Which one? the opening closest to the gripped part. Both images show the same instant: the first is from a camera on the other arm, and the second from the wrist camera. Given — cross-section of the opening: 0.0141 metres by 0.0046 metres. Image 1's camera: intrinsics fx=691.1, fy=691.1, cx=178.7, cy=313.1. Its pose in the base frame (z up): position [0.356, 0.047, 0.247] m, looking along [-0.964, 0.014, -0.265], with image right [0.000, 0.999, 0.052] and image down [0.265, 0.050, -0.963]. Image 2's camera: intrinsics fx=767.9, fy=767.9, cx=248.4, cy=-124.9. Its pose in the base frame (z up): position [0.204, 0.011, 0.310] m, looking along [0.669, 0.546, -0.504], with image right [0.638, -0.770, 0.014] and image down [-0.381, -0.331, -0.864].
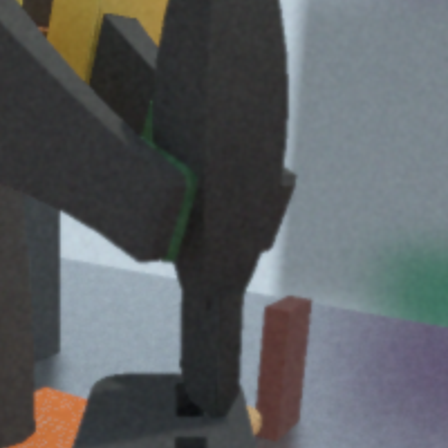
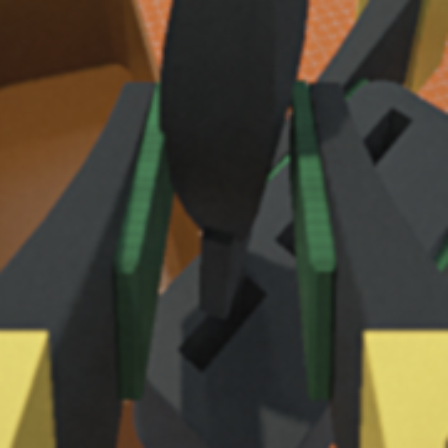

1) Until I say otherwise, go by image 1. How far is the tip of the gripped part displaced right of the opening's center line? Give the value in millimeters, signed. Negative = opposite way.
2.9

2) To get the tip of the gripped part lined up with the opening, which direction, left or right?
left

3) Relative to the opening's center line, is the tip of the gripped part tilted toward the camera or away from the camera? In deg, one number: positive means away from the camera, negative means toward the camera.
0

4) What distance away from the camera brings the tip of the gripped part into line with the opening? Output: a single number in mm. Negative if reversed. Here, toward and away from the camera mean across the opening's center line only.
3.5

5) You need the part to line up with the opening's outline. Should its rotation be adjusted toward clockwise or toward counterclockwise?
It should be adjusted toward clockwise.

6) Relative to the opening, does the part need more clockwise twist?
Yes.

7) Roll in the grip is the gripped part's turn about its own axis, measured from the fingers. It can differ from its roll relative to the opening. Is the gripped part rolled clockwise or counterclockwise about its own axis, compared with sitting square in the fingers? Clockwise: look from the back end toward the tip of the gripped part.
clockwise

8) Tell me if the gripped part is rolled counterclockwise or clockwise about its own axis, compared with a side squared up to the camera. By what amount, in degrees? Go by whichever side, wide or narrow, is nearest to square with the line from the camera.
counterclockwise, 27 degrees

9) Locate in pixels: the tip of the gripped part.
(207, 406)

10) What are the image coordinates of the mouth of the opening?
(189, 399)

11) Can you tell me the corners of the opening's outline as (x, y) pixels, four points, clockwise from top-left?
(175, 383), (201, 383), (204, 416), (175, 416)

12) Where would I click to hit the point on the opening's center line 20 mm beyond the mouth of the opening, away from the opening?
(189, 280)

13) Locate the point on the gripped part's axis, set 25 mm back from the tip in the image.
(212, 252)

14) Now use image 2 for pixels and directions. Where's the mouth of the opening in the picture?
(224, 320)

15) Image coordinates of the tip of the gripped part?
(226, 287)

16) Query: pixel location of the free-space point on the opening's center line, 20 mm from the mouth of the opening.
(230, 233)

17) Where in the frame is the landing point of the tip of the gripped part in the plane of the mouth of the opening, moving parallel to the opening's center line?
(226, 288)

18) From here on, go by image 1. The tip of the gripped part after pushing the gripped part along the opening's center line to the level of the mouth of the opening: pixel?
(207, 407)
